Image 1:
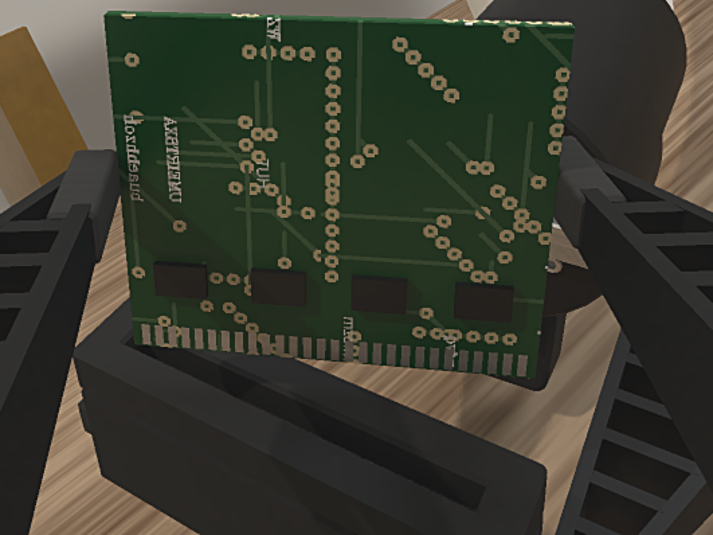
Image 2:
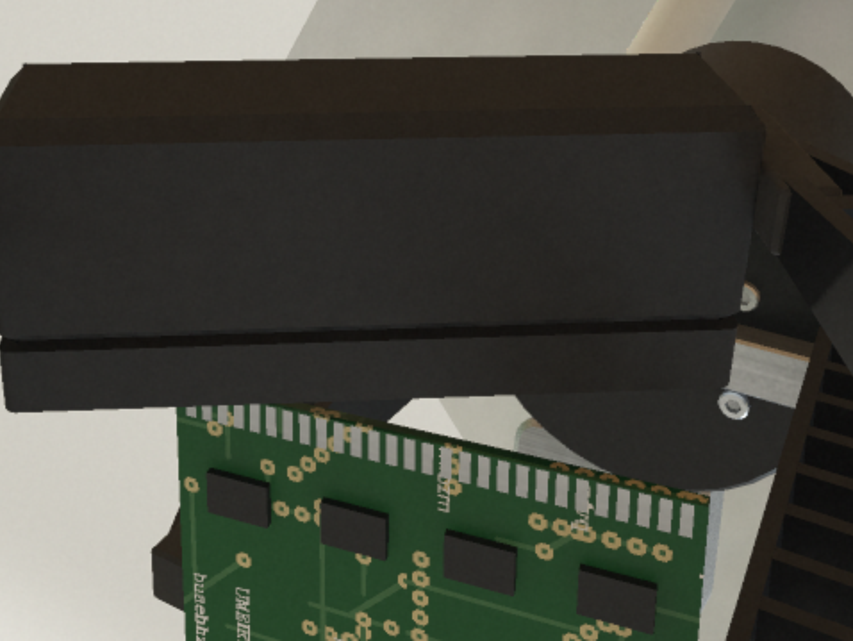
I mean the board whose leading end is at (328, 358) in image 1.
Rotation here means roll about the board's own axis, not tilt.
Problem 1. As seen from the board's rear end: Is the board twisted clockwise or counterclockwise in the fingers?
clockwise
